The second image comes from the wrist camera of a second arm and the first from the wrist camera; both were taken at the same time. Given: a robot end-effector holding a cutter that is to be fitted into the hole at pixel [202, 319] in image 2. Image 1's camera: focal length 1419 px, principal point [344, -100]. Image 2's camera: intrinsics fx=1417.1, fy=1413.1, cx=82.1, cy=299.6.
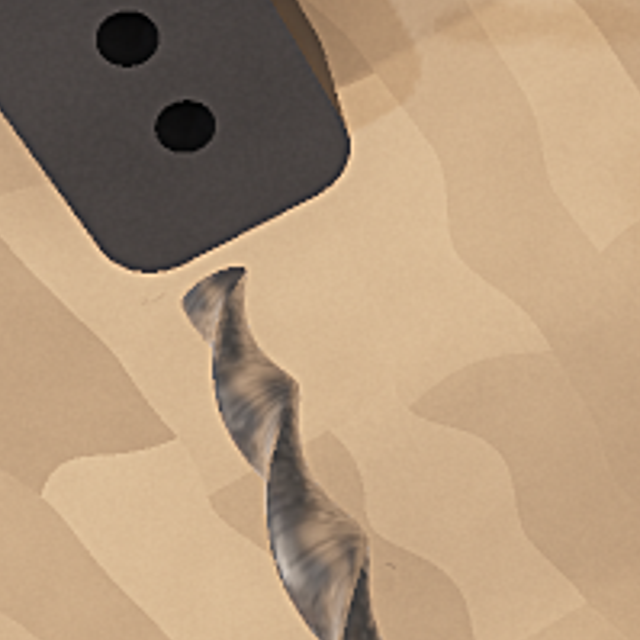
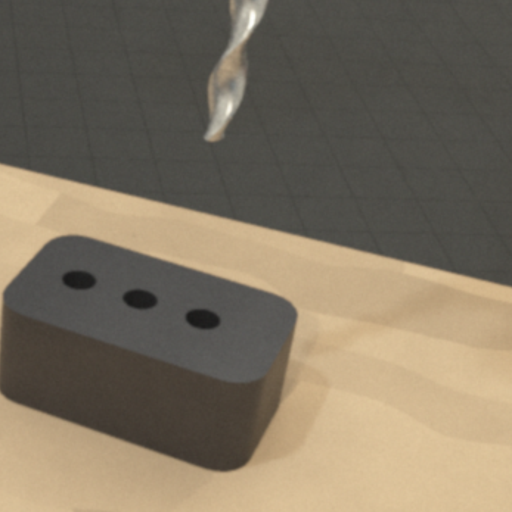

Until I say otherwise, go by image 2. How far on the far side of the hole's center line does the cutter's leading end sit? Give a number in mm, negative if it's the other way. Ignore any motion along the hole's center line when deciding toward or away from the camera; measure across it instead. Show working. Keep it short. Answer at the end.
Image 2: leading end at [214, 136], hole at [202, 319]
Image 1: leading end at [214, 288], hole at [185, 127]
Let g be the gap along the axis, d the offset away from image 2's camera, and s the offset to the right in image 2
s ≈ -3.6 mm
In image 2 it looks 36.7 mm out along the axis: 0.82 g + 0.57 d = 36.7
In image 1 it looks 15.9 mm out along the axis: 0.51 g - 0.55 d + 0.66 s = 15.9
Solving: g = 41.3 mm, d = 5.0 mm
Answer: 5.0

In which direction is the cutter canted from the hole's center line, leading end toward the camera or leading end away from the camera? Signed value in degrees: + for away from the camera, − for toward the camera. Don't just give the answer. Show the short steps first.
If it were straight, the cutter would be seen about 63° from end-on
It's seen about 71° from end-on
Its tail end leans 71 - 63 = 8° away from the camera, so its leading end points toward the camera
Answer: -8

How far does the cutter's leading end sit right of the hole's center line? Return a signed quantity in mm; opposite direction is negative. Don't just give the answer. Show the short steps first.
Leading end at [214, 136], hole at [202, 319]
Gap along the axis ≈ 41.3 mm
Pushed straight in, it lands at [188, 304]
Its miss has a component of 16.8 px left
Scale that way ≈ 4.65 px/mm
Offset = 16.8 / 4.65 = 3.6 mm
Answer: -3.6

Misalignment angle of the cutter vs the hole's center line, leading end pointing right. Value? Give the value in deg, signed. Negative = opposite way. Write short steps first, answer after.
Leading end at [214, 136]
20 mm back along its center line: [238, 41]
If it were straight, that would be at [228, 44]
The difference has a component of 9.3 px right
At about 5.18 px/mm, that's 9.3 / 5.18 = 1.8 mm
Its tail end leans asin(1.8 / 20) = 5° that way, so its leading end points left
Answer: -5
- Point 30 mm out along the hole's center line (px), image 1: [198, 269]
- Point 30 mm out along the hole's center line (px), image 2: [222, 199]
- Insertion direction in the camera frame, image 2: [-0.08, 0.82, 0.57]
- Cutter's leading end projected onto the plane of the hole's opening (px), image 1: [193, 85]
